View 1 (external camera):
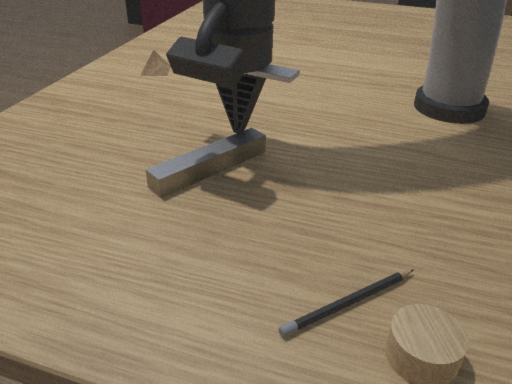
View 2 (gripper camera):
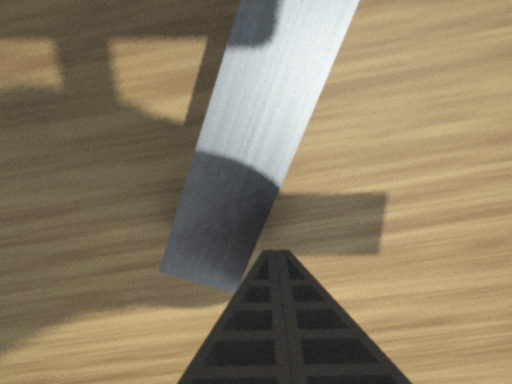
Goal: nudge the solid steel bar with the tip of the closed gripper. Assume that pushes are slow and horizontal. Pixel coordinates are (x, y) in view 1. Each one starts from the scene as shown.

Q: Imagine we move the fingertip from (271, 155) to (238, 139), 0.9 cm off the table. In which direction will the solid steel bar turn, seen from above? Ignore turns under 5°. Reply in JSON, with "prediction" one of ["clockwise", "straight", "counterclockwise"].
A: {"prediction": "counterclockwise"}

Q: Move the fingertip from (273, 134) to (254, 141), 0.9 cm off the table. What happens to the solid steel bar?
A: It slides along with almost no turn.

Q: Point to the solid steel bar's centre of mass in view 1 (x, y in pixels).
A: (209, 160)
